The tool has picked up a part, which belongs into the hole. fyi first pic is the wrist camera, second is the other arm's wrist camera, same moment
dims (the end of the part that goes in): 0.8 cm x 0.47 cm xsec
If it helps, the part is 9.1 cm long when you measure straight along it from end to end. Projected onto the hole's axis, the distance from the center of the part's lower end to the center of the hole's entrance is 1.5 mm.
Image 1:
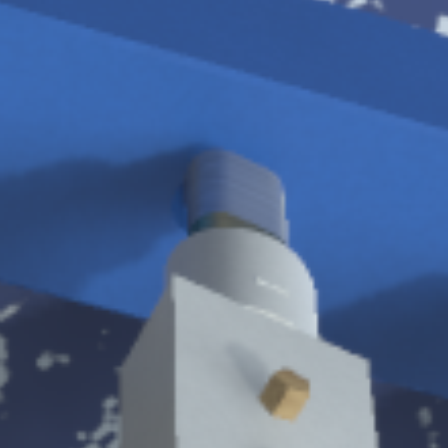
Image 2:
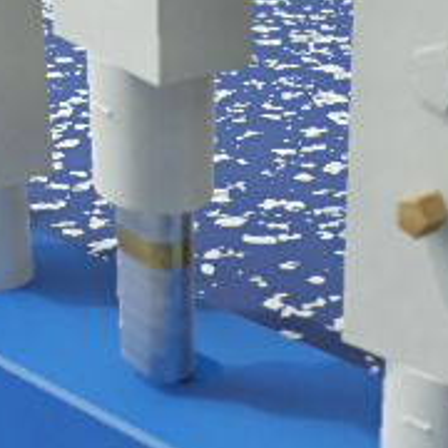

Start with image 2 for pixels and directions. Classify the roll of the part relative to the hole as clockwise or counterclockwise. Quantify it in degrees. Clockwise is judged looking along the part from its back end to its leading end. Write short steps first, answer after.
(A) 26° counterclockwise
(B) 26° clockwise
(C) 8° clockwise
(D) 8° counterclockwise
Across its leading end, its midline runs from [136, 369] to [179, 354]
Matched to the hole, that would run from [138, 370] to [177, 353]
So it's rolled about 8° clockwise
Final answer: C
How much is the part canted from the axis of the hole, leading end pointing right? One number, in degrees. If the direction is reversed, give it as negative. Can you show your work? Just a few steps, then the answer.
Leading end at [157, 361]
30 mm back along its center line: [149, 19]
If it were straight, that would be at [144, 13]
The difference has a component of 5.1 px right
At about 12.98 px/mm, that's 5.1 / 12.98 = 0.4 mm
Its back end leans asin(0.4 / 30) = 1° that way, so its leading end points left
Final answer: -1
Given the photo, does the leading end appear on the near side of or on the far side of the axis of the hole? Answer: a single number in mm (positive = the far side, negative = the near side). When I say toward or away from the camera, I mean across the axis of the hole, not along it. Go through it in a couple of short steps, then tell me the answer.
Image 2: leading end at [157, 361], hole at [181, 364]
Image 1: leading end at [234, 183], hole at [225, 211]
Let g be the gap along the axis, d the offset away from image 2's camera, and s the offset to the right in image 2
s ≈ -2.1 mm
In image 2 it looks 0.3 mm out along the axis: 0.9 g + 0.44 d = 0.3
In image 1 it looks -1.9 mm out along the axis: 0.5 g + 0.79 d + 0.35 s = -1.9
Solving: g = 1.5 mm, d = -2.4 mm
Final answer: -2.4
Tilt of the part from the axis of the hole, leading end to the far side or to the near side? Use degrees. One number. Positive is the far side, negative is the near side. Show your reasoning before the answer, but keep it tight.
If it were straight, the part would be seen about 64° from end-on
It's seen about 61° from end-on
Its back end leans 64 - 61 = 3° to the near side, so its leading end points to the far side
Final answer: +3
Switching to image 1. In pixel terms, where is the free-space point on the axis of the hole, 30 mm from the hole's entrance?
[252, 425]
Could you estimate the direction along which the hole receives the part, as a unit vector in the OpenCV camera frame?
[-0.03, -0.70, 0.72]
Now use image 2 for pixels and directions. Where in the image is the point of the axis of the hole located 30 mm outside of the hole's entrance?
[172, 24]
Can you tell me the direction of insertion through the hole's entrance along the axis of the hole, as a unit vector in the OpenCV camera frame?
[0.02, 0.86, 0.50]
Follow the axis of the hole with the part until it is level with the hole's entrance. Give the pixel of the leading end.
[158, 377]
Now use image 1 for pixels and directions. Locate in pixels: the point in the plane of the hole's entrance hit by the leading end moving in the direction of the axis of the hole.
[233, 174]
